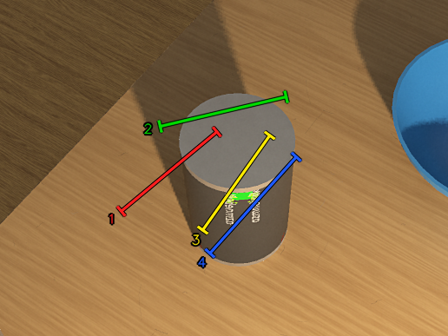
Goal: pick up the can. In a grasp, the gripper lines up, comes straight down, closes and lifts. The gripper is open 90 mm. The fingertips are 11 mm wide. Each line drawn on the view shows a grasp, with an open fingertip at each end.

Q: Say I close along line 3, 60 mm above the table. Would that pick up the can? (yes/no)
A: yes
